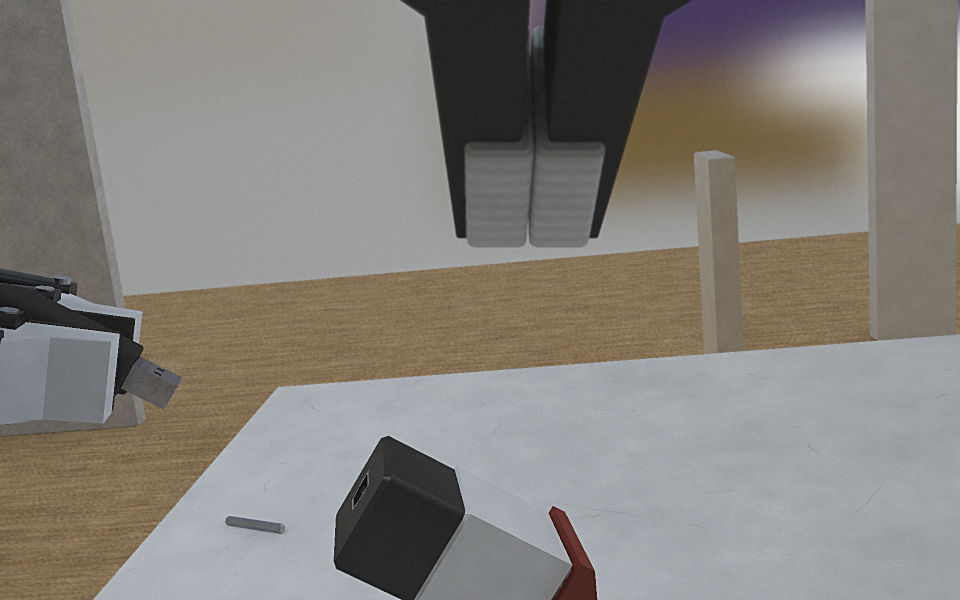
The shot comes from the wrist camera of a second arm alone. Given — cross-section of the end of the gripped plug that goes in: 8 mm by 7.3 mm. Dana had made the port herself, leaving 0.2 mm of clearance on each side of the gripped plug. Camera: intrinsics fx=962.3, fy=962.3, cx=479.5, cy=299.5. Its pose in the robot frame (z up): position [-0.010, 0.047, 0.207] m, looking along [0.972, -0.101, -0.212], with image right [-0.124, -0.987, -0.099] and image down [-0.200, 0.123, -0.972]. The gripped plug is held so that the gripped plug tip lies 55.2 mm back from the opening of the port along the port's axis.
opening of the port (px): (360, 491)
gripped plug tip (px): (173, 394)
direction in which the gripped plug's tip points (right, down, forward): [0.85, 0.48, 0.21]
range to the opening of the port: 26.6 cm
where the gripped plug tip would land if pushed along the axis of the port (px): (365, 489)
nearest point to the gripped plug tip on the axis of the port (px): (171, 398)
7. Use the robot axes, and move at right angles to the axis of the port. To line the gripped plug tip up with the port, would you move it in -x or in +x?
+x
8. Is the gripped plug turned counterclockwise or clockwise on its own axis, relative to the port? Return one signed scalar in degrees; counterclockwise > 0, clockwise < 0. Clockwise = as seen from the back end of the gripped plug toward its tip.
0
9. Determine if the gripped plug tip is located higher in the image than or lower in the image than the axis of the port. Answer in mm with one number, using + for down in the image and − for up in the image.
-1.0
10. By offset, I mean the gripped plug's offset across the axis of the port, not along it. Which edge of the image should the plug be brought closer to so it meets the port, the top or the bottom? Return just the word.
bottom
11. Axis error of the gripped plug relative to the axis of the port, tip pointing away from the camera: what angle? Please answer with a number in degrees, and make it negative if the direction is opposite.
0
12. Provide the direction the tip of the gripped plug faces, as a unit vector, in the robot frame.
[0.00, -0.81, -0.59]
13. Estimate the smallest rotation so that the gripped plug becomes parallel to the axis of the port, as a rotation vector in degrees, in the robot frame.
[0, 0, 0]
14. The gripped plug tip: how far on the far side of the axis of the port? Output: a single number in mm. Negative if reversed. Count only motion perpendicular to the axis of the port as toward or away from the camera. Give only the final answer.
-4.4
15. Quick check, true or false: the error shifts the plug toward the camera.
True
